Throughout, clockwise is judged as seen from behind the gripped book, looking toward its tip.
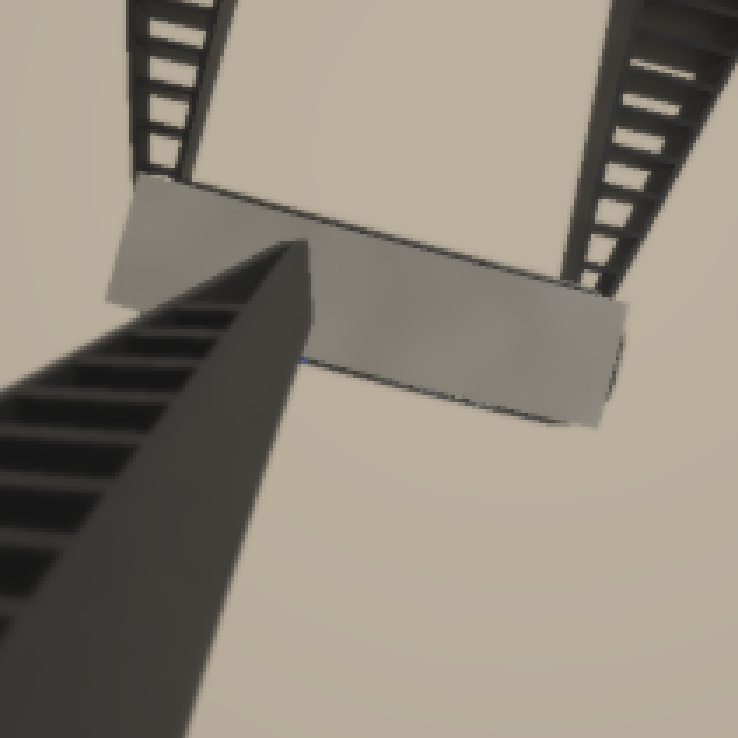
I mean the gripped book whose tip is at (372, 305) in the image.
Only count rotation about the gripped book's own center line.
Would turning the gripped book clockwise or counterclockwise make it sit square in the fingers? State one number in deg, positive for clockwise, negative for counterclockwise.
2

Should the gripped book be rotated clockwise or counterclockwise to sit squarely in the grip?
clockwise
